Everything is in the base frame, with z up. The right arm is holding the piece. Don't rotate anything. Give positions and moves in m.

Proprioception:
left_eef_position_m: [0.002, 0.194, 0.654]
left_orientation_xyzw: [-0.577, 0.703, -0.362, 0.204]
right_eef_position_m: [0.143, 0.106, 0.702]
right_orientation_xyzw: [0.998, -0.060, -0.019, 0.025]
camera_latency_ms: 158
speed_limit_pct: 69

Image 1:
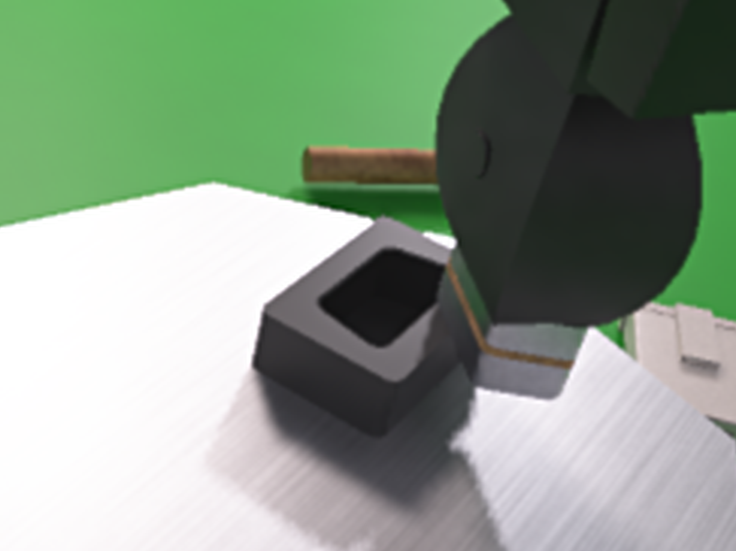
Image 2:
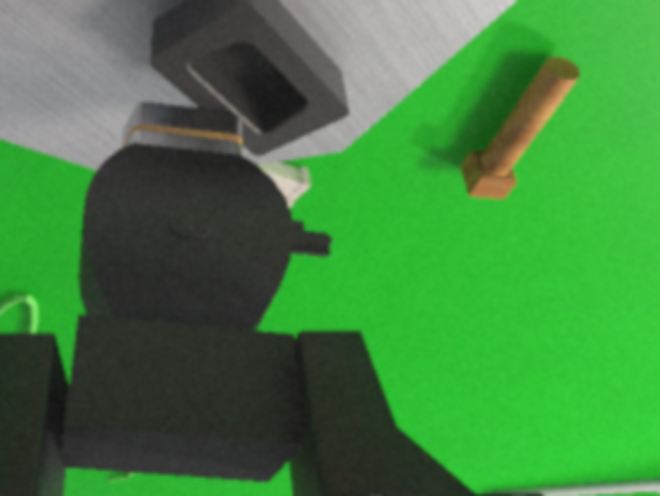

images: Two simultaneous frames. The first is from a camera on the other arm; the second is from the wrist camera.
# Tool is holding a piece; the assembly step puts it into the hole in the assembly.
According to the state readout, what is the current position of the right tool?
[0.143, 0.106, 0.702]

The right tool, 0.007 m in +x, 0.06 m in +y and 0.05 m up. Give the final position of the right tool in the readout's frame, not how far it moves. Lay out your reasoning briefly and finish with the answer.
Now at [0.143, 0.106, 0.702]
Move by [0.007, 0.060, 0.050]
x: 0.143 + 0.007 = 0.150
y: 0.106 + 0.060 = 0.166
z: 0.702 + 0.050 = 0.752
Answer: [0.150, 0.166, 0.752]
